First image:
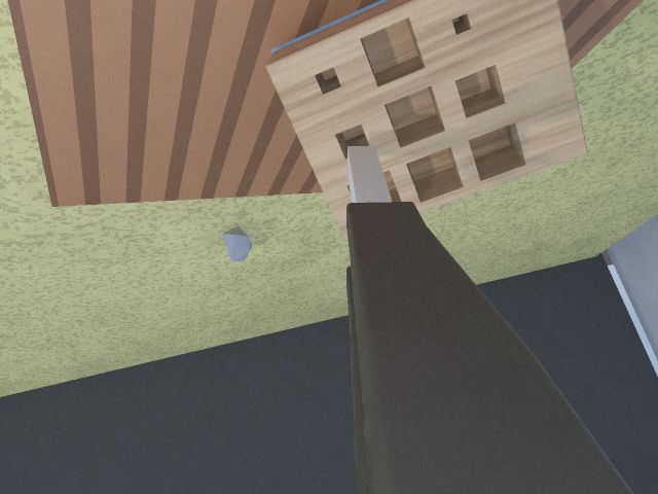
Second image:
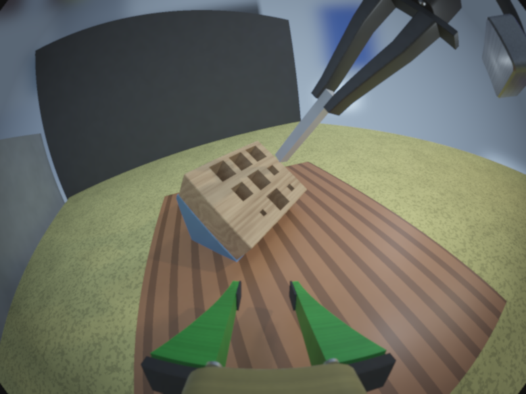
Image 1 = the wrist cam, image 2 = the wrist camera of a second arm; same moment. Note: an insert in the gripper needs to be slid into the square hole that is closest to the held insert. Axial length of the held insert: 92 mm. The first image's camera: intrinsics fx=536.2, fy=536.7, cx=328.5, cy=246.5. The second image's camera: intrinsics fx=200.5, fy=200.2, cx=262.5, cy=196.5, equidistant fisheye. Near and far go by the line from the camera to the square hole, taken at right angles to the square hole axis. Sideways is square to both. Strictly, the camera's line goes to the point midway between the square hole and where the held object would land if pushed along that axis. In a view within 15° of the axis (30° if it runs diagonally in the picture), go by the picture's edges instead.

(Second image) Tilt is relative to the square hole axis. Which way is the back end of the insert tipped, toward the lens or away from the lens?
Toward the lens
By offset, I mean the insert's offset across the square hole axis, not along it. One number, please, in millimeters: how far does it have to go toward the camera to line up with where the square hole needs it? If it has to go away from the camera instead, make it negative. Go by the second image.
-2.4 mm
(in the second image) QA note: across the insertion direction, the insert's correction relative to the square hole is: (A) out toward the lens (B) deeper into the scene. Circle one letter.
B
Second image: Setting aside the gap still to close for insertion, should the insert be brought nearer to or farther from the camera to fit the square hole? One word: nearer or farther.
farther
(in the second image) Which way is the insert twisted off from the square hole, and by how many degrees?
Clockwise, 22°
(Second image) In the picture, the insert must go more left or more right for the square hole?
More right
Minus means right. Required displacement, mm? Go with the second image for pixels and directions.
-1.7 mm
